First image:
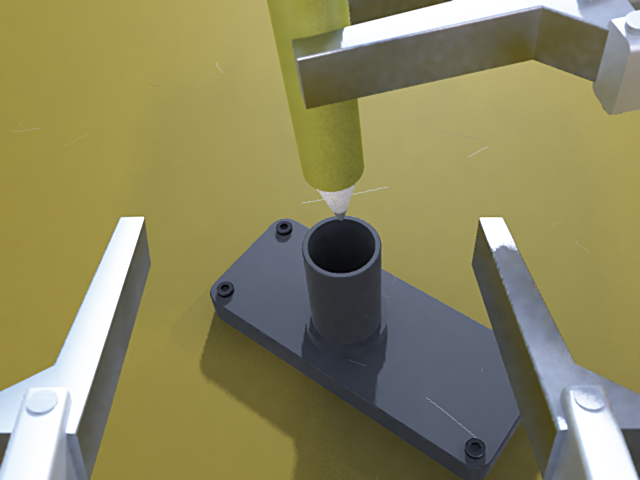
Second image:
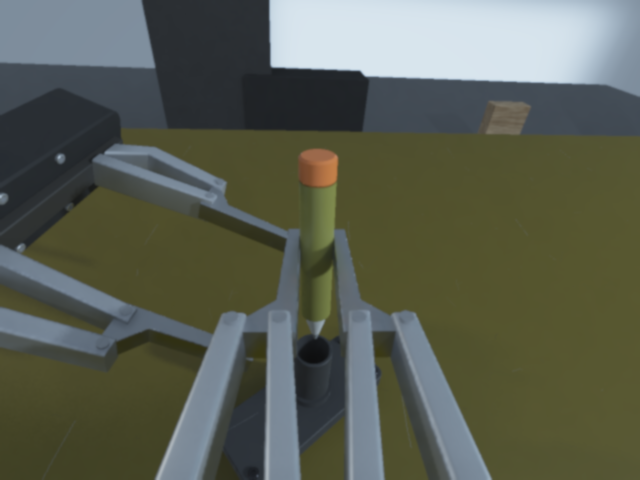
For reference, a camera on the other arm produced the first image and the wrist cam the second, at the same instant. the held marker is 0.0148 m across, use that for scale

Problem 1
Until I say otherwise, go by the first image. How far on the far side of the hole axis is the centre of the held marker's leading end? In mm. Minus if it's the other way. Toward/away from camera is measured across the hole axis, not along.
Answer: +1
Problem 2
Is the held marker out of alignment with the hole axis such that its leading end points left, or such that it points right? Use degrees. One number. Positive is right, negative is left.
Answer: +3
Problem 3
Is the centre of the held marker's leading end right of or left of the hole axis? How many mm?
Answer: 0 mm
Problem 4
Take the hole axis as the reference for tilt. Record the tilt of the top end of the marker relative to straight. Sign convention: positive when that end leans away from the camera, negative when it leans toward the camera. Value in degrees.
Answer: -3°
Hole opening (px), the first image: (341, 245)
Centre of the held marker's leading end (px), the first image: (341, 218)
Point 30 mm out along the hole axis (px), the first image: (335, 170)
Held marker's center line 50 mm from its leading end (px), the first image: (319, 74)
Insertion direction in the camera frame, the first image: [0.07, 0.61, 0.79]
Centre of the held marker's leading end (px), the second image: (315, 338)
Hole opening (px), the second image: (313, 349)
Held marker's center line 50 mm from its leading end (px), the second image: (316, 265)
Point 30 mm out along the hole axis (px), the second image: (316, 313)
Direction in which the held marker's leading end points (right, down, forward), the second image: [-0.02, 0.82, 0.57]
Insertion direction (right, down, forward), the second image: [-0.06, 0.79, 0.61]
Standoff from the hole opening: 11 mm
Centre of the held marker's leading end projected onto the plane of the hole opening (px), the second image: (314, 350)
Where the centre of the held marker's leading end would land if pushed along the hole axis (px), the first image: (342, 243)
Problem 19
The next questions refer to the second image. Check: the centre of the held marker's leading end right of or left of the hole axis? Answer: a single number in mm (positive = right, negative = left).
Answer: 0
